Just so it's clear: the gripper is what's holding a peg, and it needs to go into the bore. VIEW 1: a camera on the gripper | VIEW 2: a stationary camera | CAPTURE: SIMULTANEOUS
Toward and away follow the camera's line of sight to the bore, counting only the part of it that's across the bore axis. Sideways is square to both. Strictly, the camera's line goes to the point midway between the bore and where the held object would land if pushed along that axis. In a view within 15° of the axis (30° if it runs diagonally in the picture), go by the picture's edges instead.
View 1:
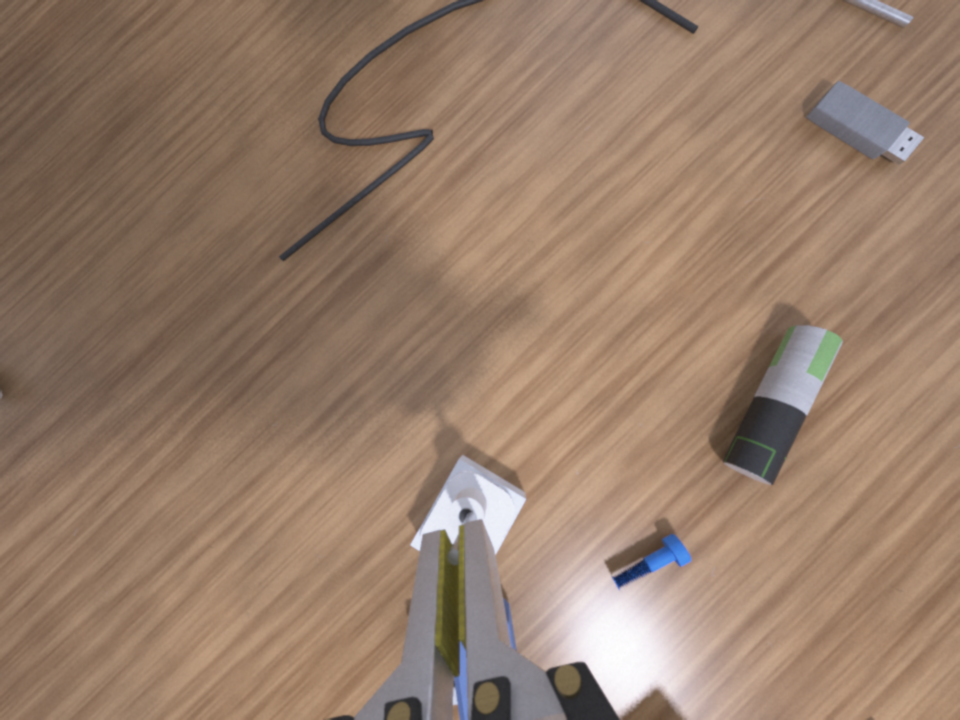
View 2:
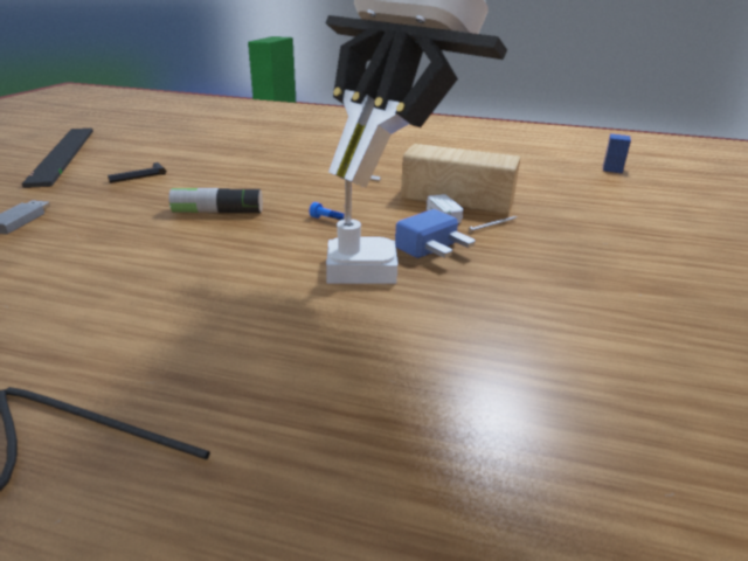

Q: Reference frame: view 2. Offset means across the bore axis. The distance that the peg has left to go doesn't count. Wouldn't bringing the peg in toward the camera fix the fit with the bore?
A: Yes
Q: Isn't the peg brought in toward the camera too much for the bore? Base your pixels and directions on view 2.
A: No
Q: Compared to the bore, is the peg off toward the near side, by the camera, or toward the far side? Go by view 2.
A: Toward the far side, 2.2 mm.
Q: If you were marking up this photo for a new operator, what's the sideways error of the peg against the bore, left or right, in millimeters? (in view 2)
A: Left, 0.7 mm
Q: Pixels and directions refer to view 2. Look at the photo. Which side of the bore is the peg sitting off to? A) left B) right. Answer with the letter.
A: A
